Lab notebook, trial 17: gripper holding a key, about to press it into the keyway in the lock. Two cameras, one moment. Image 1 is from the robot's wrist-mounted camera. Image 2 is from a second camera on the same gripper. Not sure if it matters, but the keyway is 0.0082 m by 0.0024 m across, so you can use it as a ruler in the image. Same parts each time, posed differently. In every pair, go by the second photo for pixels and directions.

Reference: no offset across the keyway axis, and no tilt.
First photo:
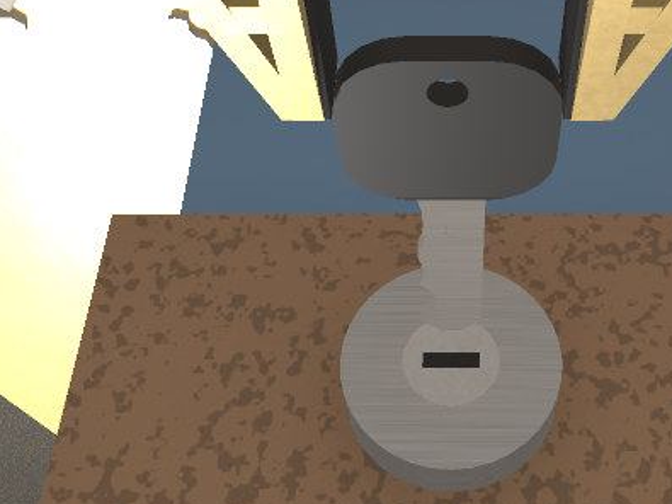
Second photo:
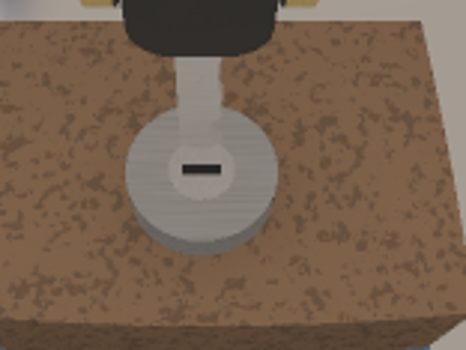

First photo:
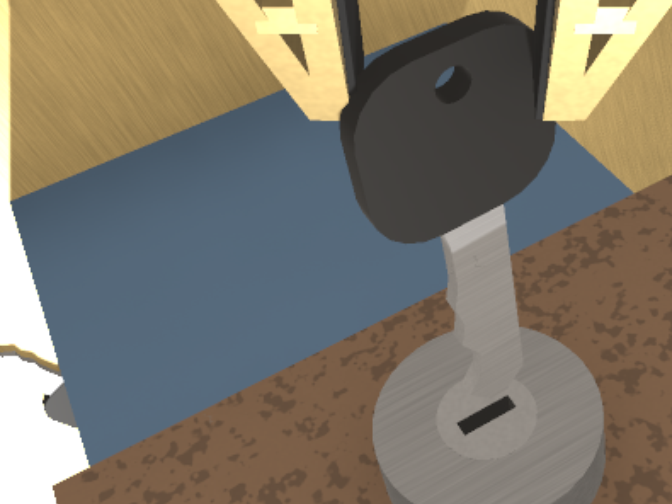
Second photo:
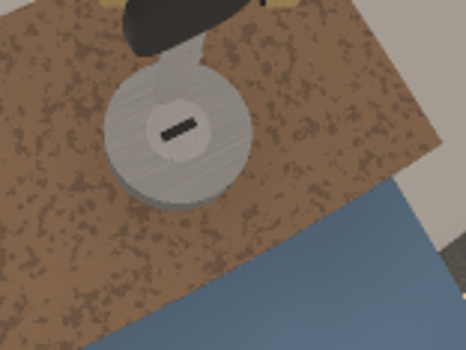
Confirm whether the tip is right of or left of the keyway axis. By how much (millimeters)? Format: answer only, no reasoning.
left, 2.8 mm
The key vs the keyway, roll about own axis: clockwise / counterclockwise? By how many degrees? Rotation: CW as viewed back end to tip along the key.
counterclockwise, 2°
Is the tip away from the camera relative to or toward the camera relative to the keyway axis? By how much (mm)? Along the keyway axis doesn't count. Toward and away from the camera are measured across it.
away, 3.1 mm
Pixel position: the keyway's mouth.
(178, 129)
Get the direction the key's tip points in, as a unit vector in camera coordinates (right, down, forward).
[-0.12, 0.41, 0.91]

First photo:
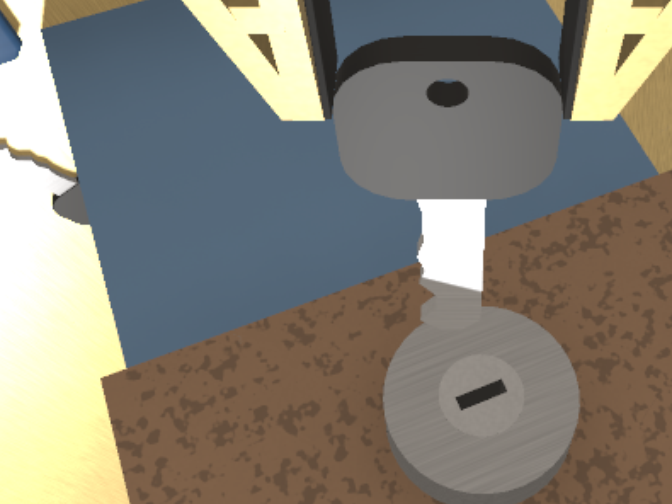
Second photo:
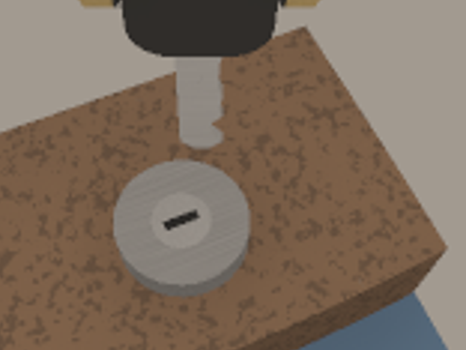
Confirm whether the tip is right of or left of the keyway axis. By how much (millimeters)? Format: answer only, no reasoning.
right, 5.5 mm
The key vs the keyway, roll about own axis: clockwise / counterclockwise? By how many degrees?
clockwise, 23°
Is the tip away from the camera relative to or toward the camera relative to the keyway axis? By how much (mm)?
away, 2.0 mm
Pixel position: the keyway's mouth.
(181, 220)
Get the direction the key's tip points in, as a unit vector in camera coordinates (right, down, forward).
[0.00, 0.59, 0.81]
